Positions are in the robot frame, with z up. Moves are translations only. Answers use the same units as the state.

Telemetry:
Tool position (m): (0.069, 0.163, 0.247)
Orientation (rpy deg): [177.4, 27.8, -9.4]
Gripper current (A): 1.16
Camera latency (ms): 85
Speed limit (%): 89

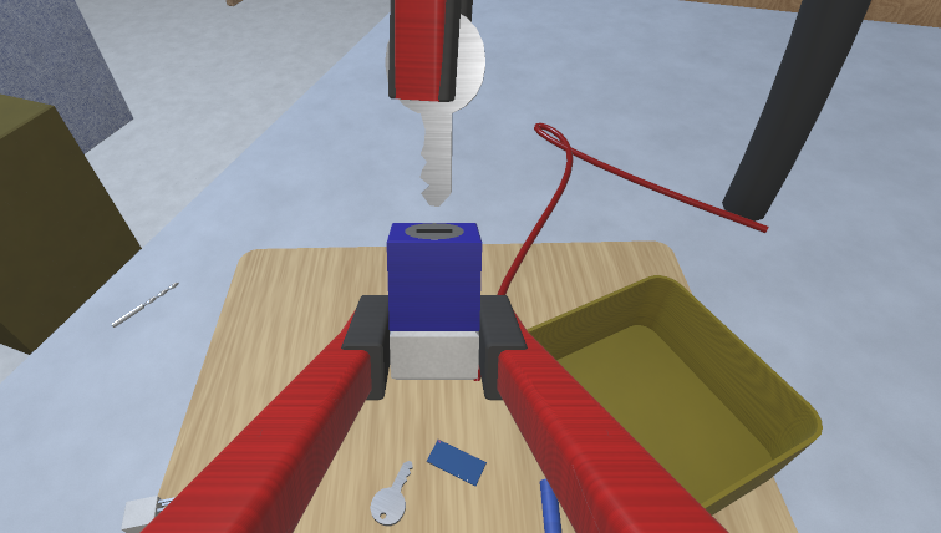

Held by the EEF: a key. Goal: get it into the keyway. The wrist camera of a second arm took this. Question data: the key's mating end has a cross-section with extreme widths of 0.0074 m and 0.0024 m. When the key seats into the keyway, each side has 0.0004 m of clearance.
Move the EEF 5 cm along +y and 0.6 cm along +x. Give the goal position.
(0.075, 0.213, 0.247)

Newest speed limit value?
89%
